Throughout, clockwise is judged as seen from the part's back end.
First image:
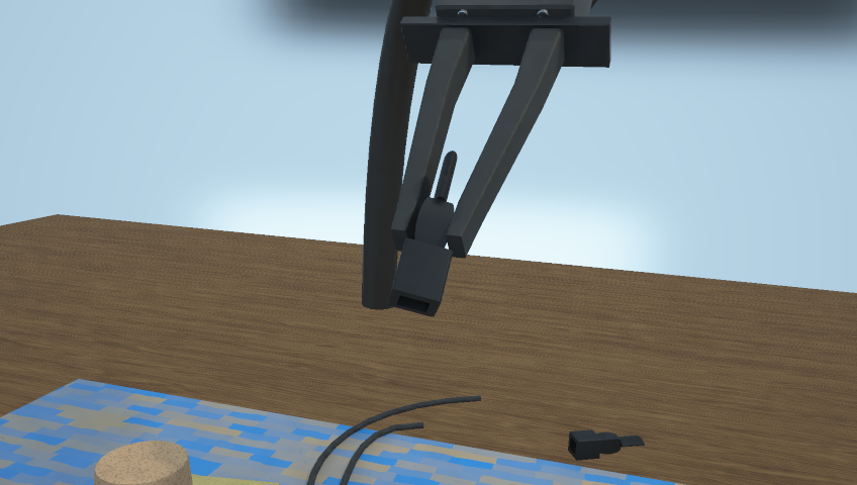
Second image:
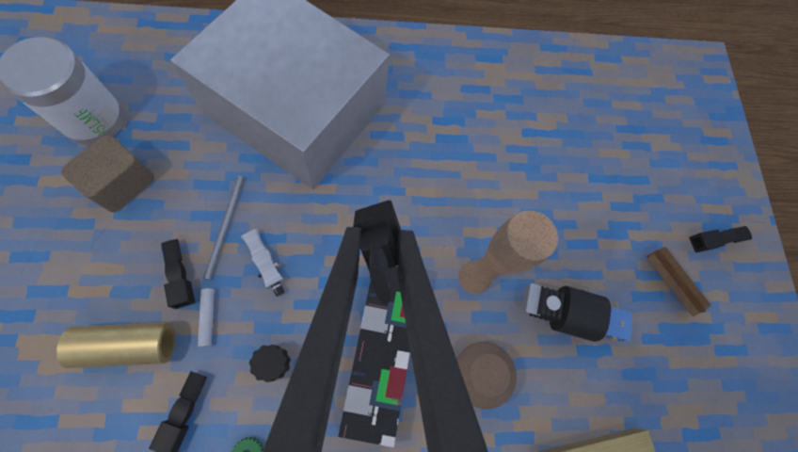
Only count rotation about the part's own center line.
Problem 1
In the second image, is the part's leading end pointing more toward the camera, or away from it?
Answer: away

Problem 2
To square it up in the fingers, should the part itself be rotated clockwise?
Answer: yes
